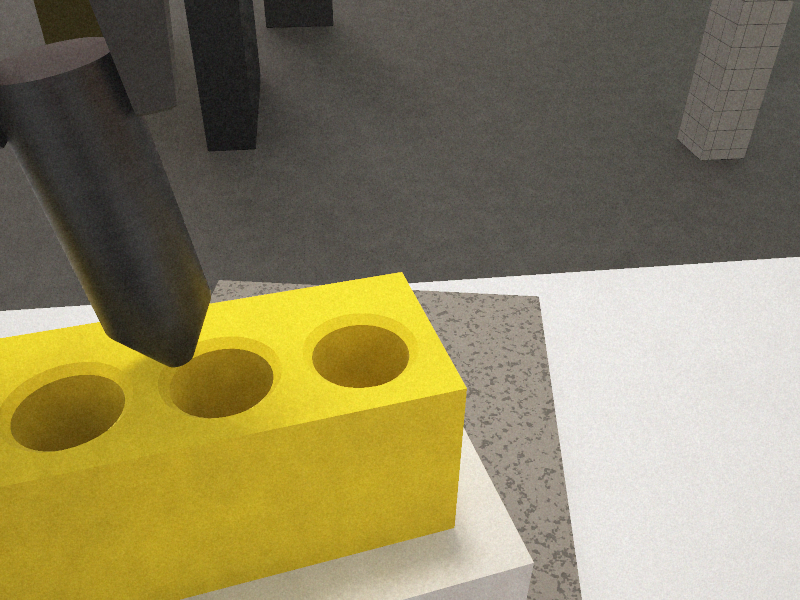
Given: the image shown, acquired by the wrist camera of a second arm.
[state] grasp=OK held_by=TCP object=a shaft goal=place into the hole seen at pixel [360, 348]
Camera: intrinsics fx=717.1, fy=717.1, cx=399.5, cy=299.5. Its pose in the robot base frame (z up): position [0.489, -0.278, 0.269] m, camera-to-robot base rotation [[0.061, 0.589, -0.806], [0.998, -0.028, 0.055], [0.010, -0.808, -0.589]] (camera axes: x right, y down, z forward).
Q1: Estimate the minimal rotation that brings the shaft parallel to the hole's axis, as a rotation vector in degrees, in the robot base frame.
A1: [-9, 0, 0]
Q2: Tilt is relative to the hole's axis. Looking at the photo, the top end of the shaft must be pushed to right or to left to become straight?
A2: right
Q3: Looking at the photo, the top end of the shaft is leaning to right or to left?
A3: left
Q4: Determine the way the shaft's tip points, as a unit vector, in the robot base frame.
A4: [0.00, 0.16, -0.99]
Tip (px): (179, 357)
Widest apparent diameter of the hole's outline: 98 px
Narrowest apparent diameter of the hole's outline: 63 px
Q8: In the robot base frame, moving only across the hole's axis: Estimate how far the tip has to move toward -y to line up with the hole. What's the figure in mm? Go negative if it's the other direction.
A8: -38.7
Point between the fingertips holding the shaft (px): (75, 122)
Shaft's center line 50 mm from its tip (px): (83, 140)
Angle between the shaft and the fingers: 0.0°
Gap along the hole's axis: 3.8 mm
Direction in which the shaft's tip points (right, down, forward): [0.15, 0.80, 0.59]
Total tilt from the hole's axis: 9.1°
